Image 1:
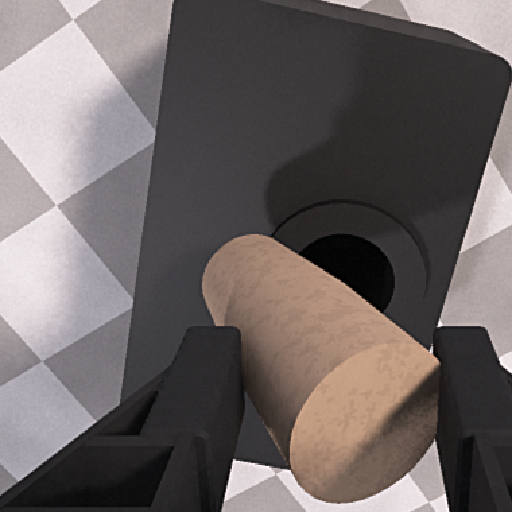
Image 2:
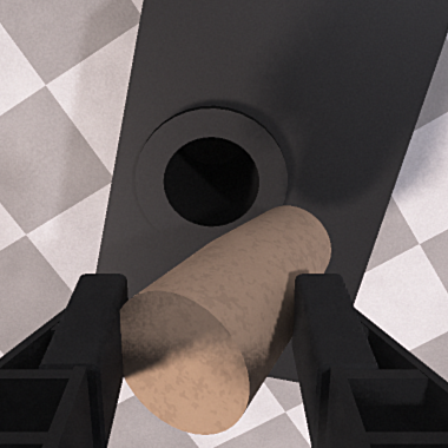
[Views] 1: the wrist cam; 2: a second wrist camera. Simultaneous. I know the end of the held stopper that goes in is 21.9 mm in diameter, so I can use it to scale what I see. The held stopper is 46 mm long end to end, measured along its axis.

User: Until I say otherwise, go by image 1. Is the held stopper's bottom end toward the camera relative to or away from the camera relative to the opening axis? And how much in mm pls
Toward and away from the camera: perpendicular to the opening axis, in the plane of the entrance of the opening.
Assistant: toward, 5 mm

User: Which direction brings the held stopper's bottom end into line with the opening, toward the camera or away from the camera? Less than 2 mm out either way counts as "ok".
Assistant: away

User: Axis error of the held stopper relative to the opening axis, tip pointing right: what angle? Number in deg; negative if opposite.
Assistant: -28
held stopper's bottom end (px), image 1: (247, 278)
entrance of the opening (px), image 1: (341, 283)
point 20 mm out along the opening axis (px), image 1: (341, 332)
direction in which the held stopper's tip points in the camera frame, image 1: [-0.47, -0.31, 0.83]
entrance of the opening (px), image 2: (211, 183)
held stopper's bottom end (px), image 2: (291, 244)
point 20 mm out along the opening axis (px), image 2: (210, 218)
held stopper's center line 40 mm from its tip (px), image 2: (197, 342)
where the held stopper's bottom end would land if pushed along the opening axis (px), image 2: (284, 215)
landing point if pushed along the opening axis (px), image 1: (258, 246)
